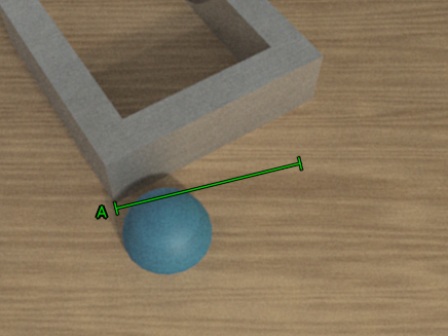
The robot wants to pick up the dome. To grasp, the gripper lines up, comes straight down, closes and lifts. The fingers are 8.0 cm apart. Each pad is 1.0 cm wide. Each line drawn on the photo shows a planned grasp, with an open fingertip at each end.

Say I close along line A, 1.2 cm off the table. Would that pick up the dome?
No.
